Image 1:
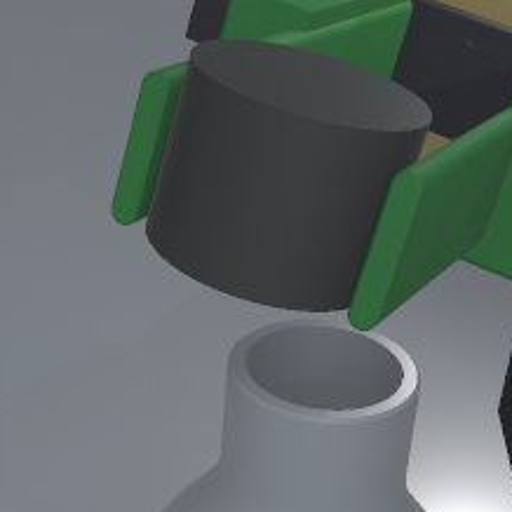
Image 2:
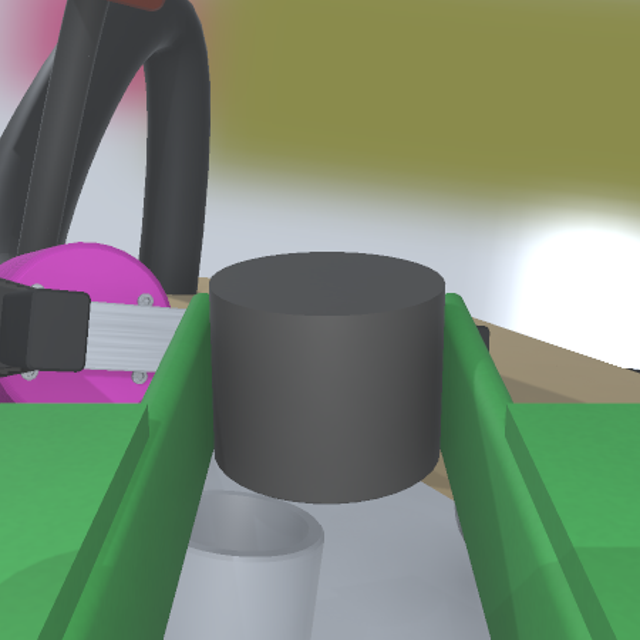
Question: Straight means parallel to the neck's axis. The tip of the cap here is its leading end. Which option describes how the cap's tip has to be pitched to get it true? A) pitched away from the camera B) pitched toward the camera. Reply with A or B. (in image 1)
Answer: A

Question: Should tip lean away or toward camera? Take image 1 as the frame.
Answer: away

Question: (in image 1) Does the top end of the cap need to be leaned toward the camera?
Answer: Yes

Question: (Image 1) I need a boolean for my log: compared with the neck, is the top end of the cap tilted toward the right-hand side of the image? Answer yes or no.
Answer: yes

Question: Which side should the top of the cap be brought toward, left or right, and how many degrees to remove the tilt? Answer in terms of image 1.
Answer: Left, 10.6°

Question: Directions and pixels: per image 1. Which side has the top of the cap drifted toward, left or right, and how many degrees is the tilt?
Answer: Right, 10.6°

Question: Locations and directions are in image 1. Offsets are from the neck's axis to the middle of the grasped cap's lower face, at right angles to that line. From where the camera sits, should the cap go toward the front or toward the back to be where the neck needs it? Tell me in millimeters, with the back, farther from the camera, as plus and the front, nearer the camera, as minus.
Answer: -6 mm

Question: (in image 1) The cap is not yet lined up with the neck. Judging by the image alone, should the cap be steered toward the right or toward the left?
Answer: Toward the right
